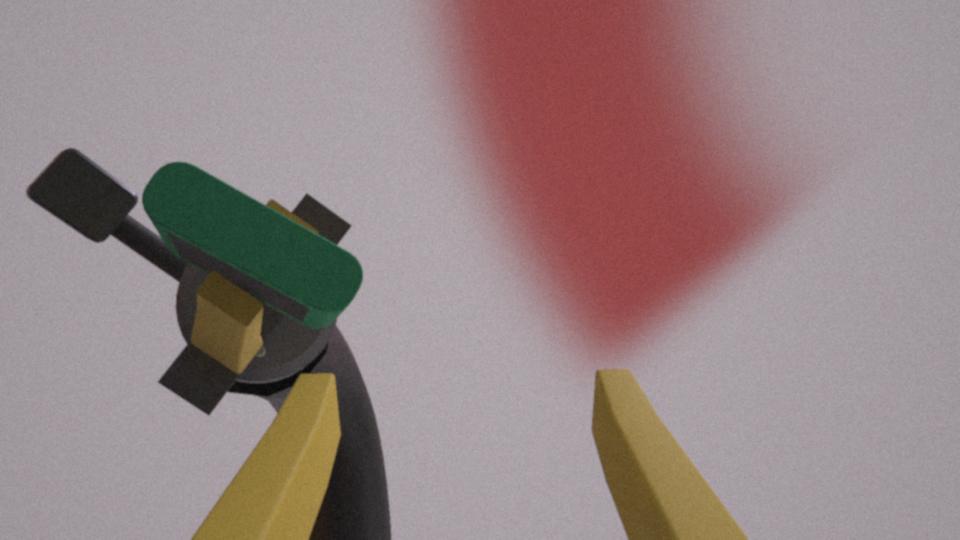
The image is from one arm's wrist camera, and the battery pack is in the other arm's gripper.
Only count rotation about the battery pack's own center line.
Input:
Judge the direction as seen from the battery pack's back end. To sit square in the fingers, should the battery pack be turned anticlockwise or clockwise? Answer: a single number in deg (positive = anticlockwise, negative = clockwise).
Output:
+6
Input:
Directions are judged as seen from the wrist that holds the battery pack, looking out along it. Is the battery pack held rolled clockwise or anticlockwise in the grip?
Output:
clockwise
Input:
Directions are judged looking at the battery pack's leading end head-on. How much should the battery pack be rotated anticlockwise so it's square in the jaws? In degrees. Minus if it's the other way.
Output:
-6
